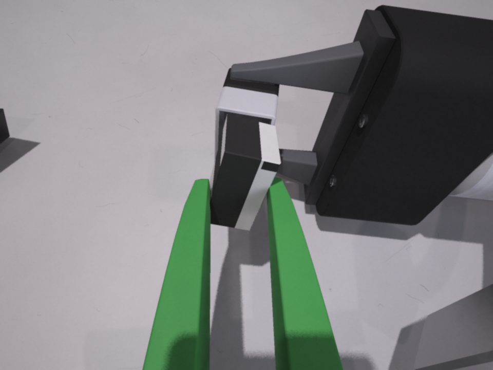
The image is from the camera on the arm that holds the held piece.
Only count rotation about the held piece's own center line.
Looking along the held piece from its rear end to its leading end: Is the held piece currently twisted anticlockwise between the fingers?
No
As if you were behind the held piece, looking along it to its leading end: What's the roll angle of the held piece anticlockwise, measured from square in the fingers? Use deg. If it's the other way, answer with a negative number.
-16
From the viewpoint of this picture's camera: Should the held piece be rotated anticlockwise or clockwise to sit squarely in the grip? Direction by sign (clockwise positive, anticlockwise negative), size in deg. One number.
-16
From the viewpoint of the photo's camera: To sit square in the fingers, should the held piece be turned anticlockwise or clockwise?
Anticlockwise
